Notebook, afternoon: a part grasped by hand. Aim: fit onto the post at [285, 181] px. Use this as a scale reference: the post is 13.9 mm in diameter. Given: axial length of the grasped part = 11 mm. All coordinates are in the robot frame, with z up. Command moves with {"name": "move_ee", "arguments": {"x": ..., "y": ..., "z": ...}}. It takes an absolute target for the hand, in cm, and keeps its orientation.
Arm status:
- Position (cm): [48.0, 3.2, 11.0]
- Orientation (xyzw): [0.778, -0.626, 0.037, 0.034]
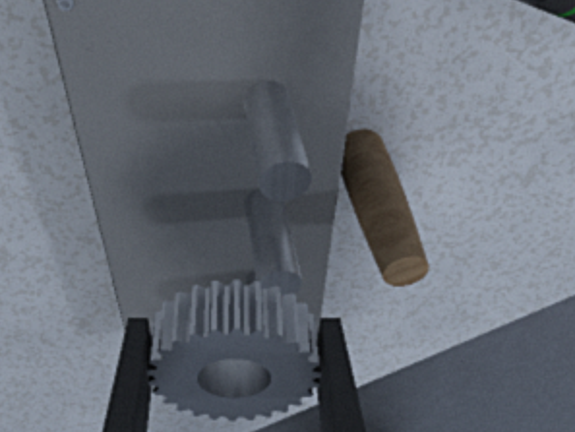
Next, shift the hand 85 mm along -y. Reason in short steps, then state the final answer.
Now at [48.0, 3.2, 11.0]
Move by [0.0, -8.5, 0.0]
x: 48.0 + 0.0 = 48.0
y: 3.2 - 8.5 = -5.3
z: 11.0 + 0.0 = 11.0
Answer: {"name": "move_ee", "arguments": {"x": 48.0, "y": -5.3, "z": 11.0}}

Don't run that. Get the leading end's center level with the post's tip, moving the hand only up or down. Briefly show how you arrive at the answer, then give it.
Now at [48.0, 3.2, 11.0]
Move by [0.0, 0.0, -4.0]
x: 48.0 + 0.0 = 48.0
y: 3.2 + 0.0 = 3.2
z: 11.0 - 4.0 = 7.0
Answer: {"name": "move_ee", "arguments": {"x": 48.0, "y": 3.2, "z": 7.0}}
